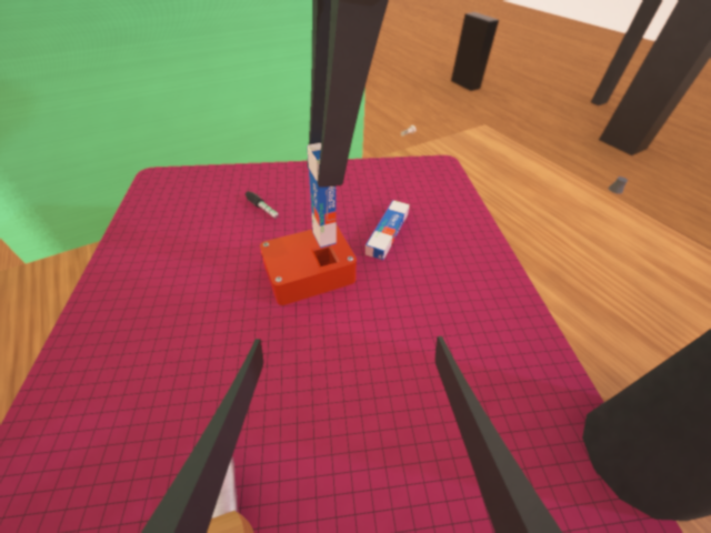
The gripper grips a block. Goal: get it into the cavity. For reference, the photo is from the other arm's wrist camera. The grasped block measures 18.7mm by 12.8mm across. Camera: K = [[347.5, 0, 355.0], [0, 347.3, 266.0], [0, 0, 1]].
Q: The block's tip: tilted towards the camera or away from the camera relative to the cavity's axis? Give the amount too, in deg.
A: 1° away

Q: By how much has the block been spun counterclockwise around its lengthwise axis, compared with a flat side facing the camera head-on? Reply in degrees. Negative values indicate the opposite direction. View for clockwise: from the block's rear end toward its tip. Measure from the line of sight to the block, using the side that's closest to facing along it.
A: 18

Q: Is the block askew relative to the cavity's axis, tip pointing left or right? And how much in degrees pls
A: 1° left

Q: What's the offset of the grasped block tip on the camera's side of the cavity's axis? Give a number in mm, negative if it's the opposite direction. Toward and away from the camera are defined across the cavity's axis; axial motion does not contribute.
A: 3

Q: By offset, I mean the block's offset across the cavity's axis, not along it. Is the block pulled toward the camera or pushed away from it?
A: pulled
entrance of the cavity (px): (324, 255)
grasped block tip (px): (324, 238)
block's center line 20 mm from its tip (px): (323, 219)
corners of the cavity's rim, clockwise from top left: (313, 249), (328, 245), (337, 260), (320, 265)
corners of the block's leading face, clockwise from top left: (312, 232), (327, 228), (335, 243), (320, 248)
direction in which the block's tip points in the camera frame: [-0.04, 0.66, 0.75]
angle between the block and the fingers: 9°
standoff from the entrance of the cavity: 23 mm
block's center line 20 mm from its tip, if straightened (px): (323, 218)
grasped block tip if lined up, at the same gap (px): (323, 235)
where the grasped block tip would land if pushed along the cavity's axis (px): (325, 258)
